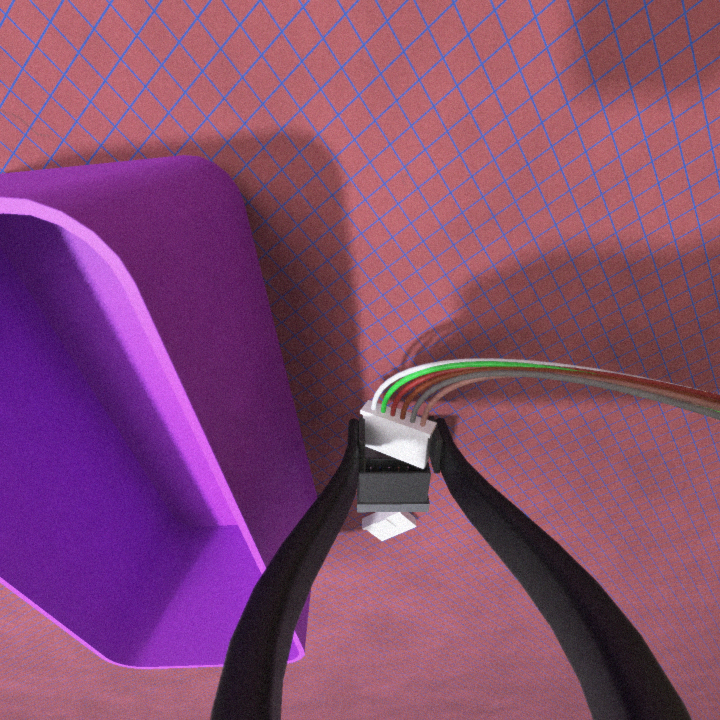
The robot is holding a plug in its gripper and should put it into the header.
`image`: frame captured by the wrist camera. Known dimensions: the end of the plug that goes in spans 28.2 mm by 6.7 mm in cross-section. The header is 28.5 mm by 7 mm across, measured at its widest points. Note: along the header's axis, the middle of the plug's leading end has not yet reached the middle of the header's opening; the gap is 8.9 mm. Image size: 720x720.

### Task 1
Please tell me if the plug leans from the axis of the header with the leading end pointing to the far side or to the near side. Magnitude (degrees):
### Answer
0°
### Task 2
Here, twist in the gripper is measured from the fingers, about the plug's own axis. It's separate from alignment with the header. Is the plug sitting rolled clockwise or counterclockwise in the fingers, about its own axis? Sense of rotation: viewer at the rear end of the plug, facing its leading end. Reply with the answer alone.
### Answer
Clockwise
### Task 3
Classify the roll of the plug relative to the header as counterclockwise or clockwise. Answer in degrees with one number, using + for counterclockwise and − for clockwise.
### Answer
-28
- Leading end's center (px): [395, 451]
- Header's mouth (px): [394, 465]
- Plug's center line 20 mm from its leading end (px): [397, 417]
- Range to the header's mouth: 16.7 cm
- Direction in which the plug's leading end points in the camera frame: [0.01, 0.83, 0.56]
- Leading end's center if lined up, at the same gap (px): [395, 451]
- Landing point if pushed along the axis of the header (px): [394, 465]
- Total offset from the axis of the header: 0.1 mm
